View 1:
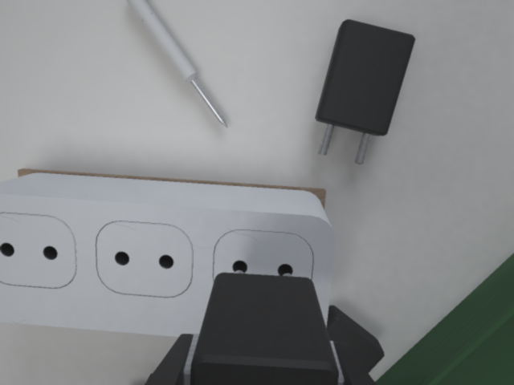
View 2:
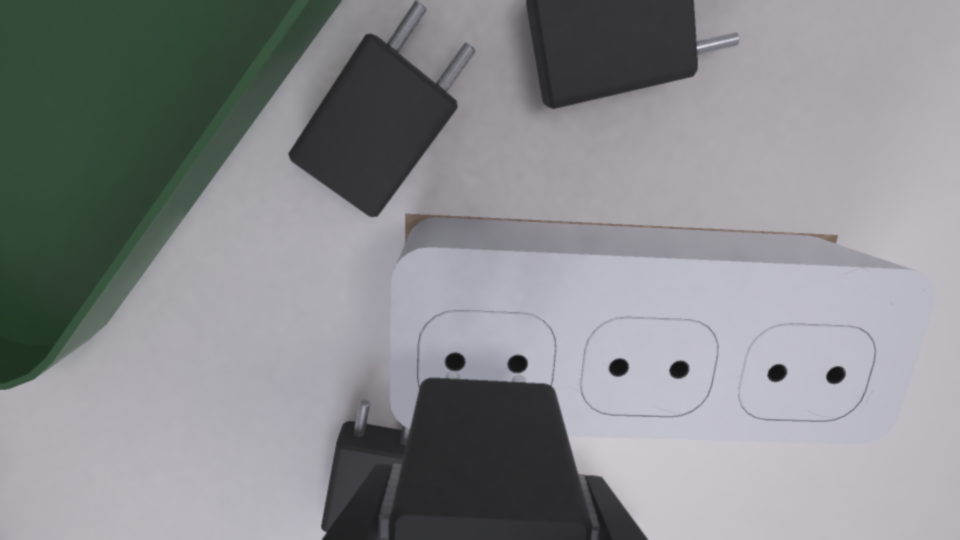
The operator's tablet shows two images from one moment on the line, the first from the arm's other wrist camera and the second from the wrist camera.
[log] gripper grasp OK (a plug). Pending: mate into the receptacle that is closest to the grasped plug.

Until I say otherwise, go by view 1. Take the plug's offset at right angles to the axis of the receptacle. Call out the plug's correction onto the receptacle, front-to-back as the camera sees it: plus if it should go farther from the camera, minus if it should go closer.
+1 mm
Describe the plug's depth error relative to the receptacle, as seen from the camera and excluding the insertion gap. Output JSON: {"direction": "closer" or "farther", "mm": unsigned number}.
{"direction": "closer", "mm": 1}
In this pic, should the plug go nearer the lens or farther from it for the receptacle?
Farther
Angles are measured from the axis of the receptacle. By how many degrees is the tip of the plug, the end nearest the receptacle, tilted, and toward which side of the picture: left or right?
2° to the left
